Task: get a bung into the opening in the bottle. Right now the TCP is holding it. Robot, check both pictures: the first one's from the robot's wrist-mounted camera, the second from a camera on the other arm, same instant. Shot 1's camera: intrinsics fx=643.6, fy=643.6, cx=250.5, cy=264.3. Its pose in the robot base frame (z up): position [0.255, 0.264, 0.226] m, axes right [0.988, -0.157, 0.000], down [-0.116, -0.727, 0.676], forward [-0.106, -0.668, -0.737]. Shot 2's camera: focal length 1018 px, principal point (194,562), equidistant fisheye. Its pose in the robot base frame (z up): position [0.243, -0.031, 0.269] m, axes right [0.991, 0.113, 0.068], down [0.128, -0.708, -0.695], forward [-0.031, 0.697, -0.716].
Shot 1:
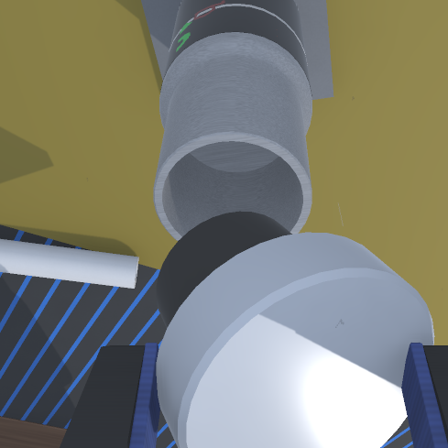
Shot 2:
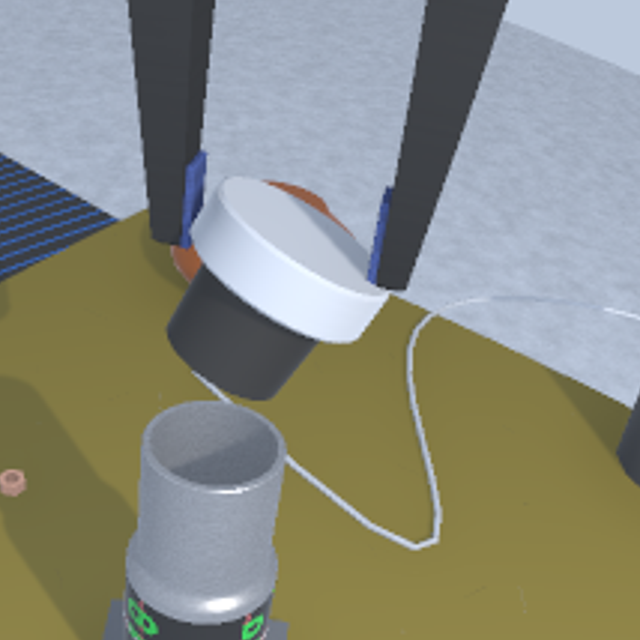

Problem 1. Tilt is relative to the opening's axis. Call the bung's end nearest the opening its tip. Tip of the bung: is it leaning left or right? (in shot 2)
Left.
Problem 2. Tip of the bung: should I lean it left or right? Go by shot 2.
Right.
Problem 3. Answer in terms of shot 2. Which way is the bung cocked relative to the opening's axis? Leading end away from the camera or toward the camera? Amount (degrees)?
Toward, 6°
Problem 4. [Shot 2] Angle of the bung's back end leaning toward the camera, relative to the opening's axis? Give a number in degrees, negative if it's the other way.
-6
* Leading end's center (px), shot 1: (229,280)
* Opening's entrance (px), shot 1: (232,202)
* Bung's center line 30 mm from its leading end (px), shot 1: (296,368)
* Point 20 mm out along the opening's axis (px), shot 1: (230,258)
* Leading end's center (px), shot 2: (223,357)
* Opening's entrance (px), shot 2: (214,443)
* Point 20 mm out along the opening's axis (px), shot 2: (221,380)
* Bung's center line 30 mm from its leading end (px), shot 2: (289,259)
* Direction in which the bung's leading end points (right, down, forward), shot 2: [-0.49, 0.65, 0.58]
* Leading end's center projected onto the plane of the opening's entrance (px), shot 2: (214,442)
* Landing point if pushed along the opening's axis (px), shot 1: (232,201)
